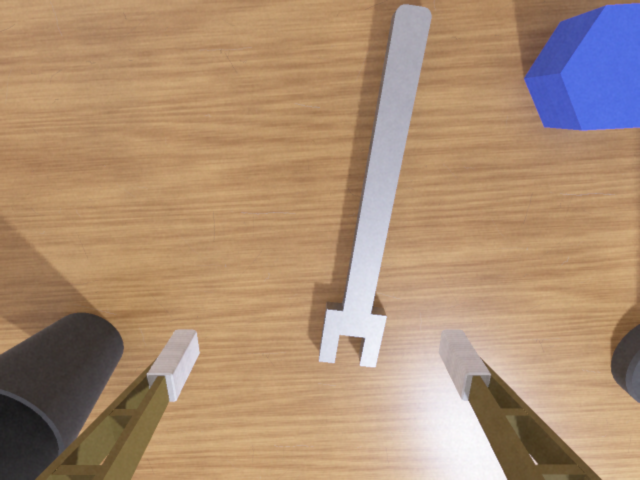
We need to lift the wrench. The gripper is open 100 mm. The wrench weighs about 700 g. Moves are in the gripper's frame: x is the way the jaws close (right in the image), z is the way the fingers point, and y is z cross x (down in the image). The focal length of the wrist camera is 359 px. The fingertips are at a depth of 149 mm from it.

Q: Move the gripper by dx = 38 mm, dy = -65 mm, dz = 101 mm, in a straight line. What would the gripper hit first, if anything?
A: Nothing

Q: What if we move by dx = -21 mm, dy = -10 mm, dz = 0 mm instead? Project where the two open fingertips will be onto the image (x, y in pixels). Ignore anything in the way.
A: (143, 320) and (390, 320)

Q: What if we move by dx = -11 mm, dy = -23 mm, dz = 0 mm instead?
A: (162, 291) and (417, 291)
